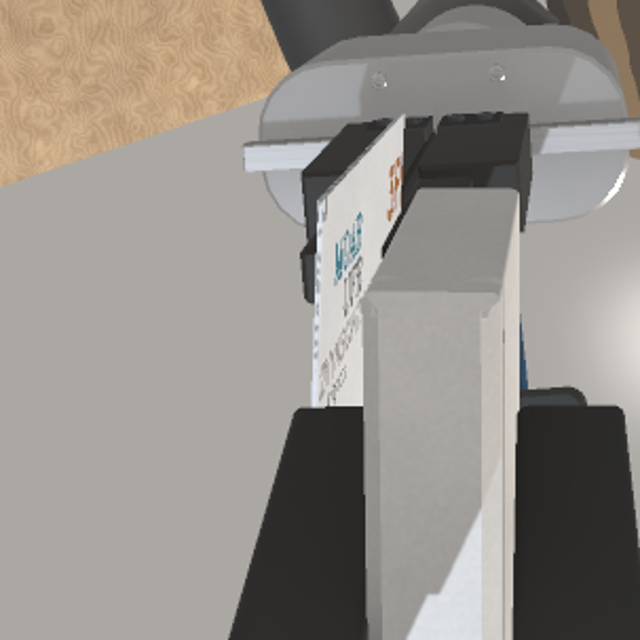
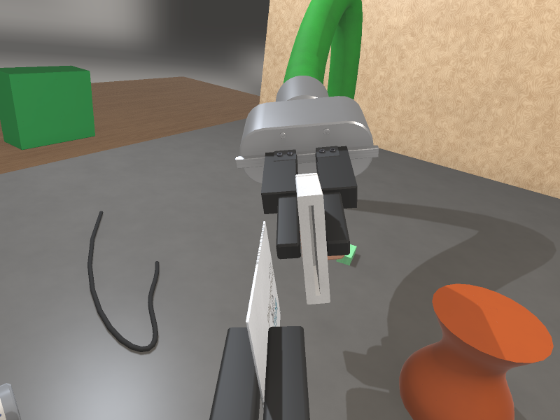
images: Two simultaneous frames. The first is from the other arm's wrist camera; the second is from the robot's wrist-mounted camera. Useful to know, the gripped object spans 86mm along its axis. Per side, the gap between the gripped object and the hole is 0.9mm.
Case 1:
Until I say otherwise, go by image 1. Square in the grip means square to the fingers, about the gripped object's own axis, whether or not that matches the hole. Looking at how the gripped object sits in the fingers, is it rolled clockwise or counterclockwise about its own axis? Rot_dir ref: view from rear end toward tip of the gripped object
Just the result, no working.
counterclockwise

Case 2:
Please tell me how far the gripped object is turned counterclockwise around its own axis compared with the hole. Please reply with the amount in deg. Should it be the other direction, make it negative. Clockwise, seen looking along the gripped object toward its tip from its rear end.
2.4

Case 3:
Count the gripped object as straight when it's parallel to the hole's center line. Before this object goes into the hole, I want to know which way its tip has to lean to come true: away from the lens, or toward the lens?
Away from the lens

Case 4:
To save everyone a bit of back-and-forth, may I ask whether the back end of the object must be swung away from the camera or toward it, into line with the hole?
Toward
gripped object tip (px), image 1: (314,384)
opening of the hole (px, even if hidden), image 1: (468,431)
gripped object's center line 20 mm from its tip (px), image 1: (340,338)
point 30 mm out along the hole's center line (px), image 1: (485,346)
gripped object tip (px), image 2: (272,268)
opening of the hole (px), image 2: (314,252)
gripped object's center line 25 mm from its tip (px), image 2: (270,293)
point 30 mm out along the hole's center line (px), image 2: (319,281)
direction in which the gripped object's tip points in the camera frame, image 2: [0.02, -0.33, 0.95]
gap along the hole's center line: 11.1 mm
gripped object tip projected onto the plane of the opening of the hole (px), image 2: (272,258)
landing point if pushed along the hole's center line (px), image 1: (296,418)

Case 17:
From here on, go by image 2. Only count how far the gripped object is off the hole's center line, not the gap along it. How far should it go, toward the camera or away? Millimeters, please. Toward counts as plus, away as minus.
+2.6 mm

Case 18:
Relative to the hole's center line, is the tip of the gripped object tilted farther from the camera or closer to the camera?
farther

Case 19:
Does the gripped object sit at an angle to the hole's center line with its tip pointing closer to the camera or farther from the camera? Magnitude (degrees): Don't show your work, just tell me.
2.5 degrees farther
